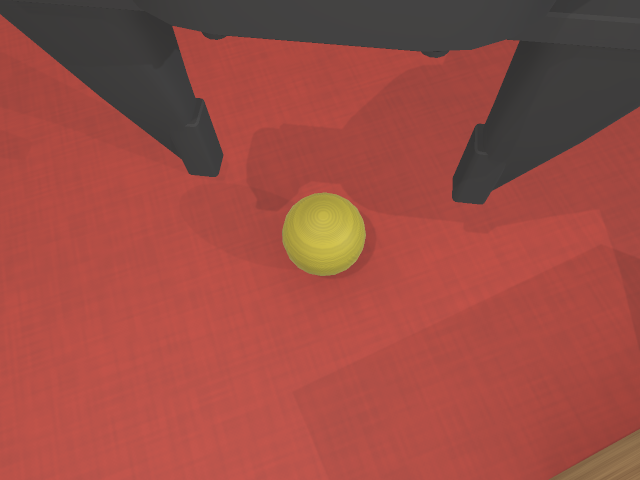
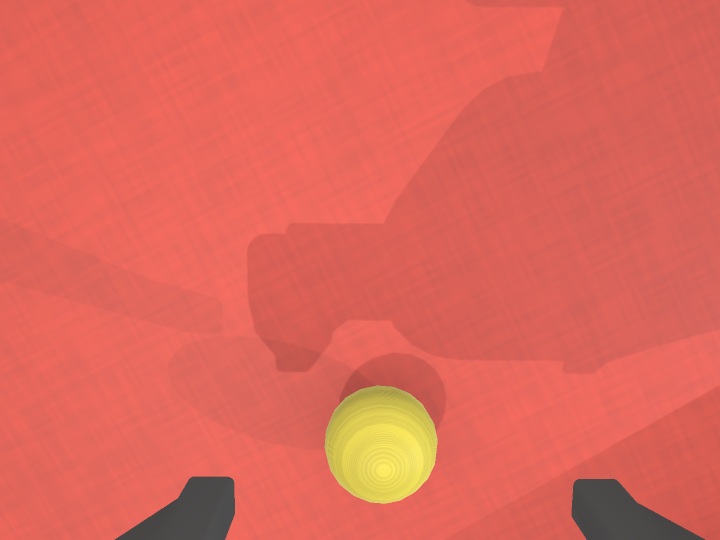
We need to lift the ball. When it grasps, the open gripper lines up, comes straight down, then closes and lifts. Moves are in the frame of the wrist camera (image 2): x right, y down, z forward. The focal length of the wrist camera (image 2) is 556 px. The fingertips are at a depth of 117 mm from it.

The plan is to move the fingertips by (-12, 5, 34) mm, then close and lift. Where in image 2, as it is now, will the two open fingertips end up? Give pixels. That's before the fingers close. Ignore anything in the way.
(218, 463) and (478, 465)

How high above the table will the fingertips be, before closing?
16 mm

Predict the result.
It's held firmly, and lifts cleanly.
